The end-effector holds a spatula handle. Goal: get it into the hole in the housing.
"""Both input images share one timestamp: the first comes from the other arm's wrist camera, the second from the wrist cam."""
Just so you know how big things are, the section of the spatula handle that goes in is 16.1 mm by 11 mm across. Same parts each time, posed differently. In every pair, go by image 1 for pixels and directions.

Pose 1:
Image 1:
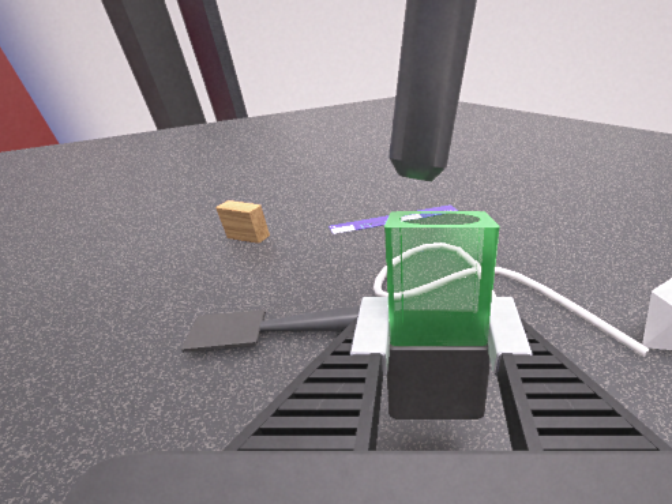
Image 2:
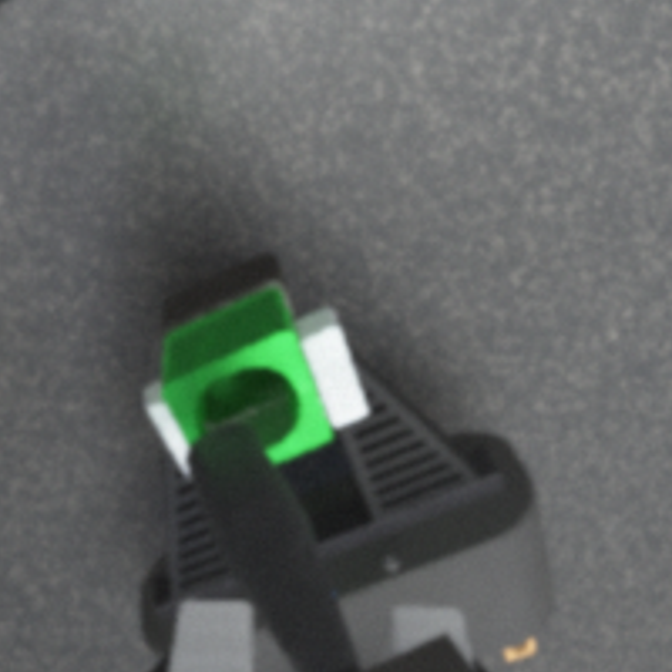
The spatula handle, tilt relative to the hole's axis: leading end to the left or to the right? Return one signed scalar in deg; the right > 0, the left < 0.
-9
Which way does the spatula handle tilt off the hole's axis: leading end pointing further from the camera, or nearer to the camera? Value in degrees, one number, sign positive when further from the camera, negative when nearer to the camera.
0
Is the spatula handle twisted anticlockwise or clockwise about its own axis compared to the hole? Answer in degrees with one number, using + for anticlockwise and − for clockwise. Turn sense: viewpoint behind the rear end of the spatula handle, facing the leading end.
-1
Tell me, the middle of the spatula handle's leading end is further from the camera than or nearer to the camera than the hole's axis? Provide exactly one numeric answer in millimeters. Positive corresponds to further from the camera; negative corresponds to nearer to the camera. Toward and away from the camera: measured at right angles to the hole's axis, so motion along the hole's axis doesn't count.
-0.4
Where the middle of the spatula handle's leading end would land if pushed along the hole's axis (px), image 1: x=415, y=218

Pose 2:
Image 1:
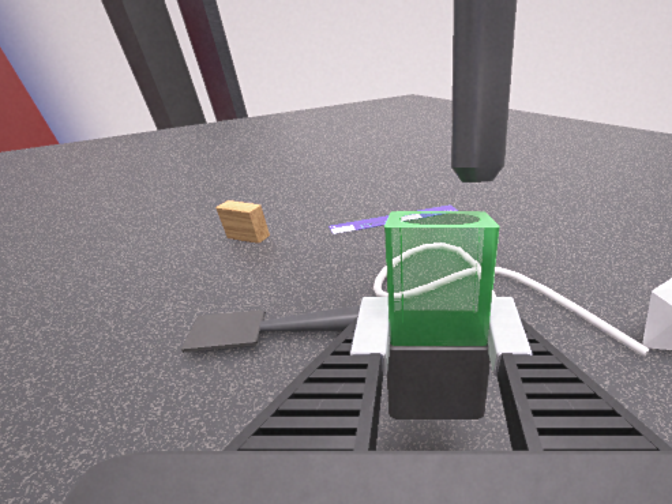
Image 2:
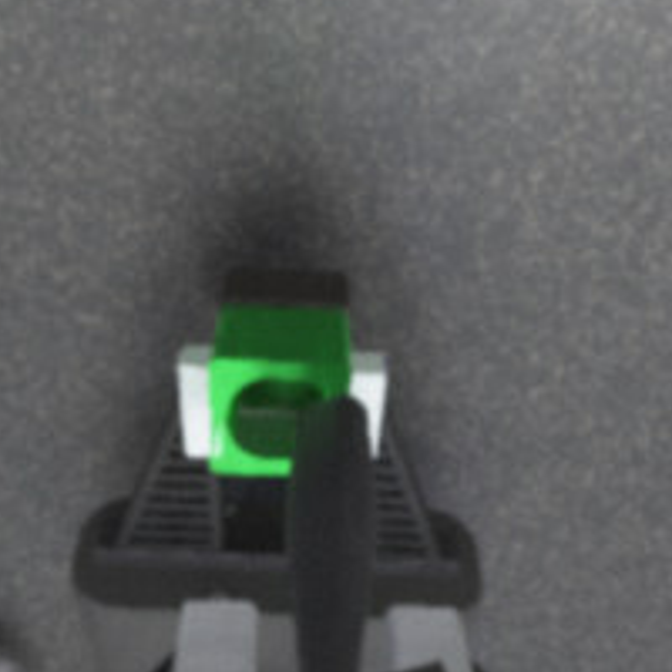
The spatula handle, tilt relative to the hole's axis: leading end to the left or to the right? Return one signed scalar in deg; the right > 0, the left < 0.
+2
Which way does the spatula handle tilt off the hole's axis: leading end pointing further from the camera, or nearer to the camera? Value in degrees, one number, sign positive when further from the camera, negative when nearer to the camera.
-1
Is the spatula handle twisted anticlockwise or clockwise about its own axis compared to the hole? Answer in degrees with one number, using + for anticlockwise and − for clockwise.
+24
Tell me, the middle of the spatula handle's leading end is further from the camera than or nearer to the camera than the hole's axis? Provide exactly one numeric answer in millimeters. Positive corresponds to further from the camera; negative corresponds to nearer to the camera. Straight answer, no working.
+6.6
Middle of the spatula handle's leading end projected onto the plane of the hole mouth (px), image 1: x=474, y=215

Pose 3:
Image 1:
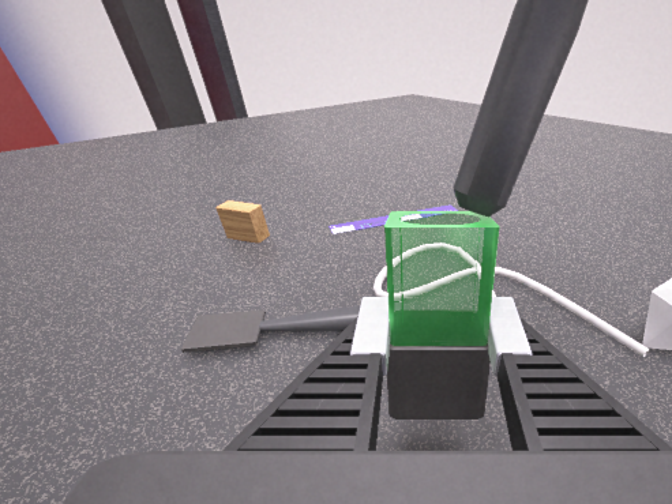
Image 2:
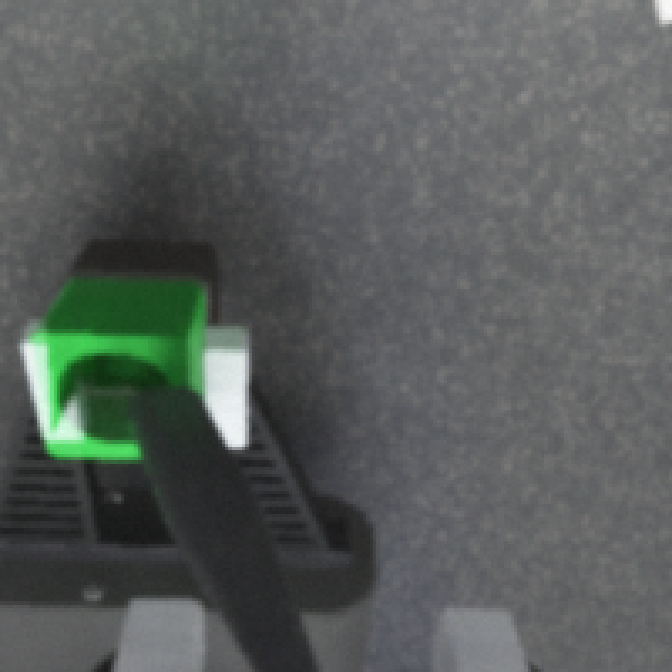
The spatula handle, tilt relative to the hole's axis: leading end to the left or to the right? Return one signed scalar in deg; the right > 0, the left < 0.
-18
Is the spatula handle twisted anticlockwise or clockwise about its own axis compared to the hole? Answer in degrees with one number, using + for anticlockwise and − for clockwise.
-1
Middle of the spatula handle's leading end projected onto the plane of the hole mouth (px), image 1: x=473, y=218

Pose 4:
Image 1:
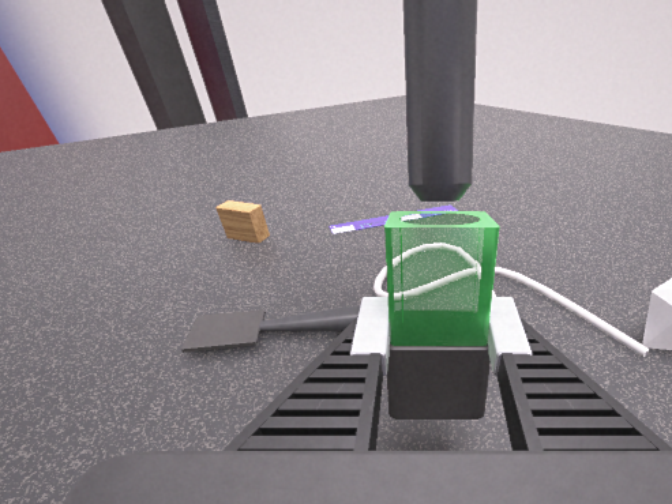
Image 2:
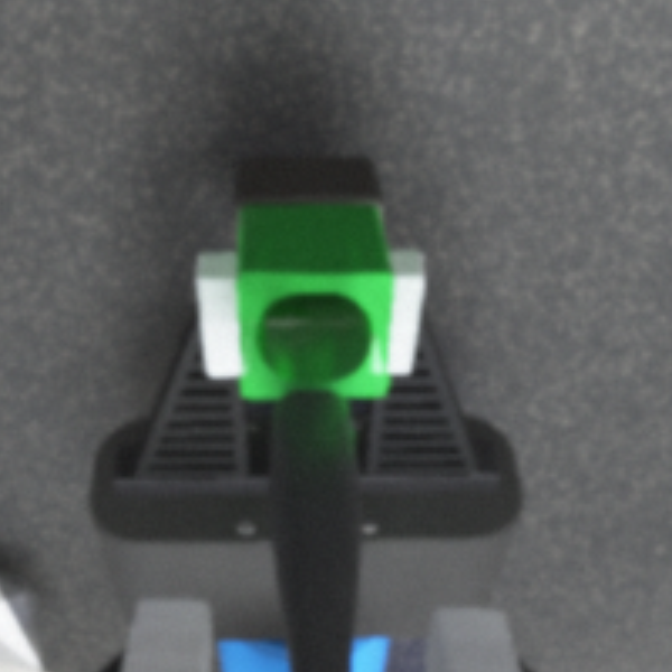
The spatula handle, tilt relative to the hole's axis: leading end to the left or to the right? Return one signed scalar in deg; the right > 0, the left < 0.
+2
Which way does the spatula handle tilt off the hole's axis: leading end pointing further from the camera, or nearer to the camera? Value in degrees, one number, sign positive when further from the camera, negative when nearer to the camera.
-7
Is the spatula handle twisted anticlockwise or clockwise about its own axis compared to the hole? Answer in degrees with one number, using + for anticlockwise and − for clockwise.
-2
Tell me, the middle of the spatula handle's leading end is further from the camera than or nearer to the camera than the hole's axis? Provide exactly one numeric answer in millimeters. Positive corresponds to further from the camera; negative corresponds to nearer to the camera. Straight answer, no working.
-11.6
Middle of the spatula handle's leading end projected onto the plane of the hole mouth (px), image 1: x=439, y=226

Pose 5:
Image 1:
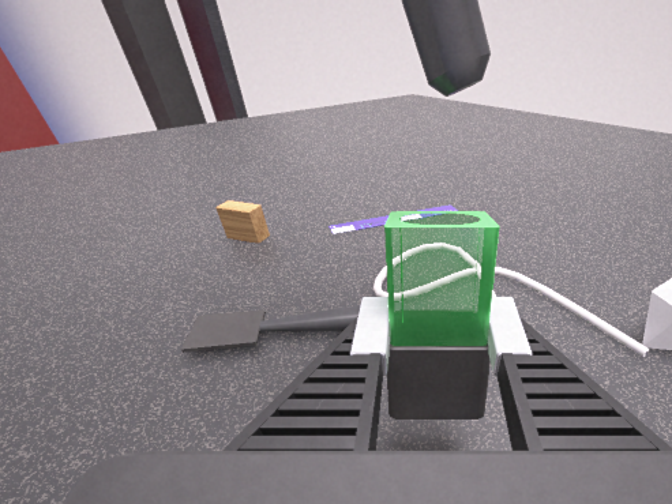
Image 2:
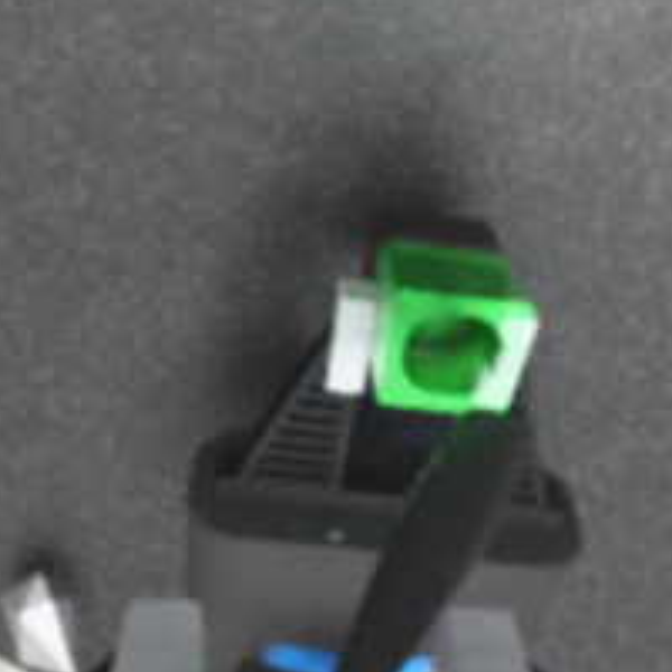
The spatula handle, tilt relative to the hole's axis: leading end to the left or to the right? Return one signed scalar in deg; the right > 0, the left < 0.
+22
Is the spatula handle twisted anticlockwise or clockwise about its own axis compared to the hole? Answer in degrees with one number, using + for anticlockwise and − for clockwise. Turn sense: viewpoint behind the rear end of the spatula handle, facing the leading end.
+4
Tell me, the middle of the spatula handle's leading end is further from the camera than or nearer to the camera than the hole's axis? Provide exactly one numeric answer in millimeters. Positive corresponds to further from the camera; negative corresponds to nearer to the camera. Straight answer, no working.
-1.4
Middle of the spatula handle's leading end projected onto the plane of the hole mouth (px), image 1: x=457, y=219

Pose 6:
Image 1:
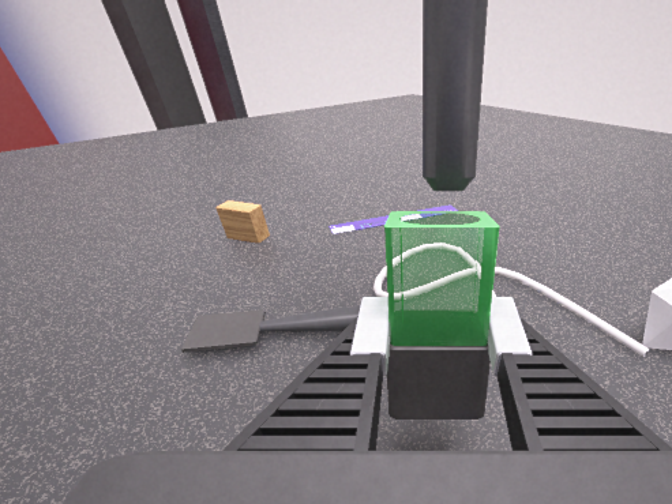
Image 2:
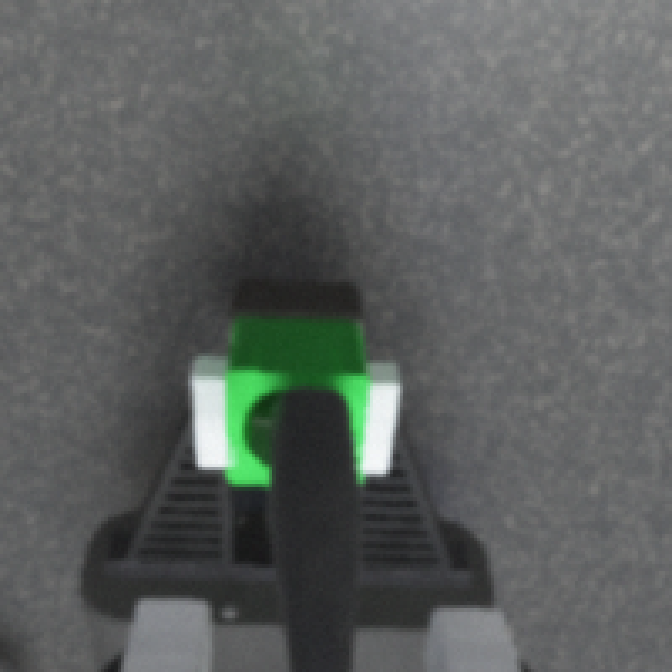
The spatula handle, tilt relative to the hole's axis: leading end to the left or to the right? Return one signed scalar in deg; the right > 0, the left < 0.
0
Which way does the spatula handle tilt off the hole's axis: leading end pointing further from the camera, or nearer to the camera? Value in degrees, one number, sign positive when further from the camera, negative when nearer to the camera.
+1
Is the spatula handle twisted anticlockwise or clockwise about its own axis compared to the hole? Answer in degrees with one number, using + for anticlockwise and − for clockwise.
0
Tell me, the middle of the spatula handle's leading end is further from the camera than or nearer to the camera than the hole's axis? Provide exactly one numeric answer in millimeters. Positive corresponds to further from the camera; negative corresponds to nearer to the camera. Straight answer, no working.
+9.0
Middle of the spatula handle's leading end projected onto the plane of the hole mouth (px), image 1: x=447, y=213
